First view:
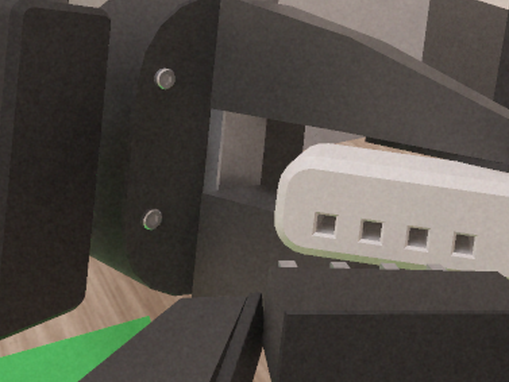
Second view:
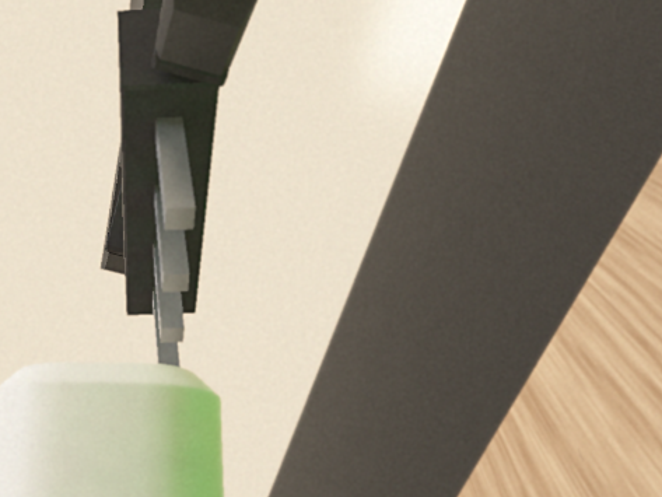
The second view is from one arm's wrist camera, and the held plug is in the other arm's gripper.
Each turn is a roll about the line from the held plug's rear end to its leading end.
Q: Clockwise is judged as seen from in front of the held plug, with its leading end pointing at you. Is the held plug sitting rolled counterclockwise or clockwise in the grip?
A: Counterclockwise

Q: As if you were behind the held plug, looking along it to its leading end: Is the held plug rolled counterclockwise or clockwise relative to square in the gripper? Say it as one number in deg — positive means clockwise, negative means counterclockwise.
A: +9

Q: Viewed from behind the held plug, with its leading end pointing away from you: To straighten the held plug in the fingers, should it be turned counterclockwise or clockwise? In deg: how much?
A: 9 deg counterclockwise

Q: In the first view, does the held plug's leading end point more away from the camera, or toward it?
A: Away

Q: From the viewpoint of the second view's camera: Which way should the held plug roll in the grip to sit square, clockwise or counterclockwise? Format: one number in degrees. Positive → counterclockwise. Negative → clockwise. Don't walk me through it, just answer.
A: -9
